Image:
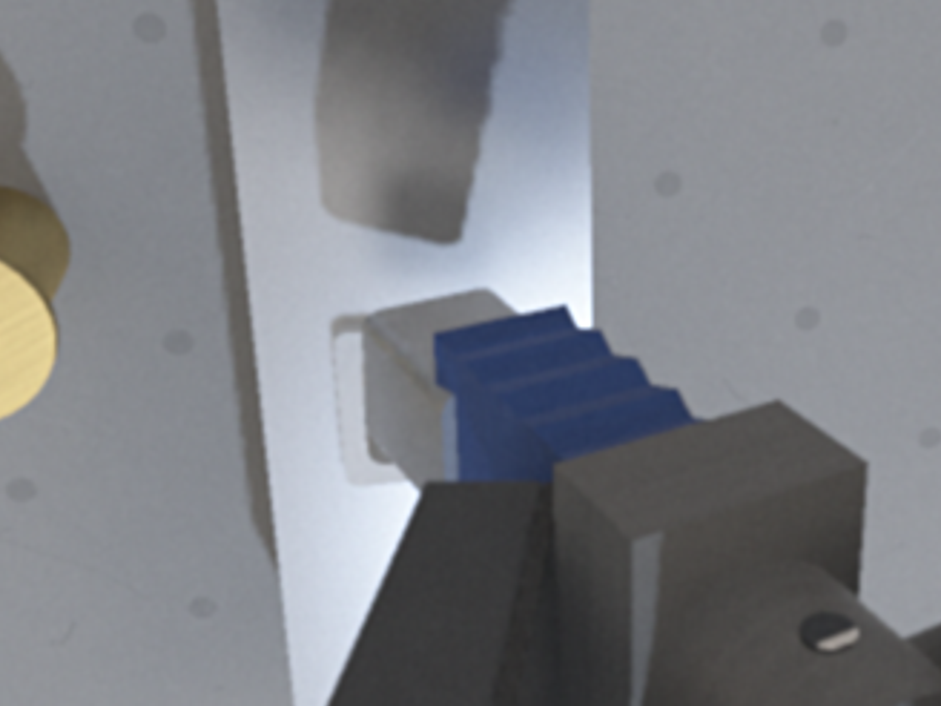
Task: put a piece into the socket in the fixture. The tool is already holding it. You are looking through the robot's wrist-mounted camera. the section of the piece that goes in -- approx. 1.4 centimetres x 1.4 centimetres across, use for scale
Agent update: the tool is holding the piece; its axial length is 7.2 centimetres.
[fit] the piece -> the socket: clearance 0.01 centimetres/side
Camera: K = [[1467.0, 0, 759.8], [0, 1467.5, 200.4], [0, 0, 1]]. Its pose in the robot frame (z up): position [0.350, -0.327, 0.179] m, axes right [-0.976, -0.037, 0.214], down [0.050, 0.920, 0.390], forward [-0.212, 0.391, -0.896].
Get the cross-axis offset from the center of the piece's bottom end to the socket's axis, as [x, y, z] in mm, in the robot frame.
[0.5, 13.2, 0.0]
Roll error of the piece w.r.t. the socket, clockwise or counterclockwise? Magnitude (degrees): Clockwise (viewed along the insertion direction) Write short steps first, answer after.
Across its tip, its midline runs from [365, 376] to [493, 346]
Matched to the socket, that would run from [365, 377] to [493, 345]
So it's rolled about 1° clockwise
=> 1 degree clockwise
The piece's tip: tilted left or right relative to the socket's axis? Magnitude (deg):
22 degrees left
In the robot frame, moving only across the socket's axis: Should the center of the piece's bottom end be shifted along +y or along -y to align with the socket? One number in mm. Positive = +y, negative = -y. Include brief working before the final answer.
Move right ≈ -0.1 mm, along [-1.00, 0.03, 0.00]
Move to the far side ≈ 13.3 mm, along [0.03, 1.00, 0.00]
y: -0.1 × 0.03 + 13.3 × 1.0 = 13.3 mm
=> 13.3
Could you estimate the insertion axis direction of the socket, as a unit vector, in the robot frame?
[0.00, 0.00, -1.00]
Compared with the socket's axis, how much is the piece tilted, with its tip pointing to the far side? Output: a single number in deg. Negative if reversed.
3
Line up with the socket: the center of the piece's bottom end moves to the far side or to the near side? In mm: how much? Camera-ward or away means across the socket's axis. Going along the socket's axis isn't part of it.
13.3 mm to the far side
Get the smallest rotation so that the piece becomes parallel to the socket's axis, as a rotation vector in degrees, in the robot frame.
[-3, 22, 0]
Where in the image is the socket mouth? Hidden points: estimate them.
[430, 405]
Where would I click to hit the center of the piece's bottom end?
[430, 361]
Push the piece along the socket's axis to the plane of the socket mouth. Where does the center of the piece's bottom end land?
[429, 297]
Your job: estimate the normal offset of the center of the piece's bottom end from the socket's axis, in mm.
13.3
